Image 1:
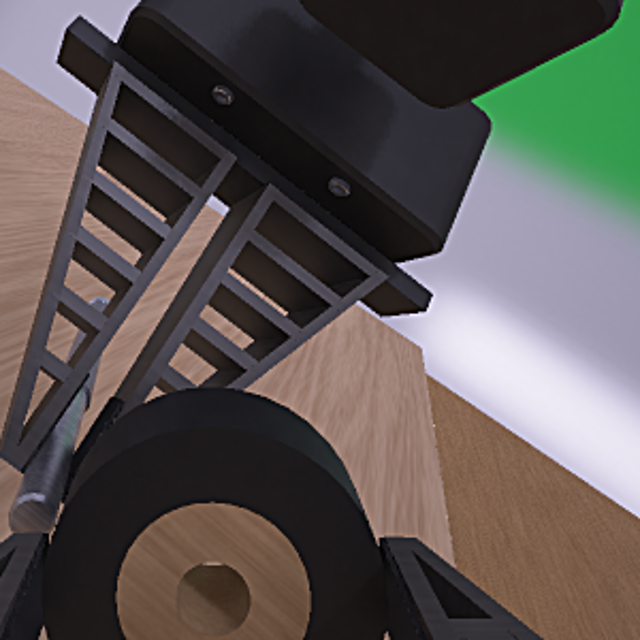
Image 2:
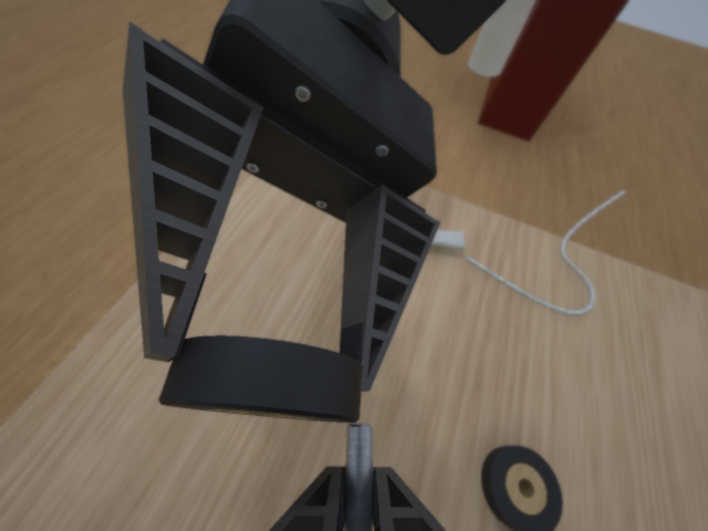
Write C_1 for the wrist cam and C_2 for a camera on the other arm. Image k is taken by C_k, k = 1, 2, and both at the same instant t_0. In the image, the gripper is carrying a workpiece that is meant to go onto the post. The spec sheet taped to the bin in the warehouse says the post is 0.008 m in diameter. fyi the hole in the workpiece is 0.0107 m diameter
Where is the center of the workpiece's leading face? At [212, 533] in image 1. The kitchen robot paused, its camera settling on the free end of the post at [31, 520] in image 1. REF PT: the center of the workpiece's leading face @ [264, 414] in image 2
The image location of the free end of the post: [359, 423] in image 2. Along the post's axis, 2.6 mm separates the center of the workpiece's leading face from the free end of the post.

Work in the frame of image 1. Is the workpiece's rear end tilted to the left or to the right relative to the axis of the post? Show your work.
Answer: Leading end at [212, 533]
10 mm back along its center line: [212, 579]
If it were straight, that would be at [219, 577]
The difference has a component of 6.2 px to the left
At about 6.71 px/mm, that's 6.2 / 6.71 = 0.9 mm
Its rear end leans asin(0.9 / 10) = 5° that way, so its leading end points to the right
Answer: Left

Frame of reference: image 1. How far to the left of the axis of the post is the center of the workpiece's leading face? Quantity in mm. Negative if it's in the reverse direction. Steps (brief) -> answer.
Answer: Leading end at [212, 533], post at [31, 520]
Gap along the axis ≈ 2.6 mm
Pushed straight on, it lands at [211, 523]
Its miss has a component of 179.5 px to the right
Scale that way ≈ 5.99 px/mm
Offset = 179.5 / 5.99 = 30.0 mm
Answer: -30.0

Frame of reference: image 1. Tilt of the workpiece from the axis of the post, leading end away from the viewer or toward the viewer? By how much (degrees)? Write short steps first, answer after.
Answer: If it were straight, the workpiece would be seen about 33° from end-on
It's seen about 35° from end-on
Its rear end leans 35 - 33 = 2° away from the viewer, so its leading end points toward the viewer
Answer: 2° toward
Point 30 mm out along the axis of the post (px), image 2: [361, 325]
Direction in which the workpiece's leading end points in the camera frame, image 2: [-0.08, 0.88, -0.47]
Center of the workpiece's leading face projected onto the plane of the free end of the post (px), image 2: [262, 426]
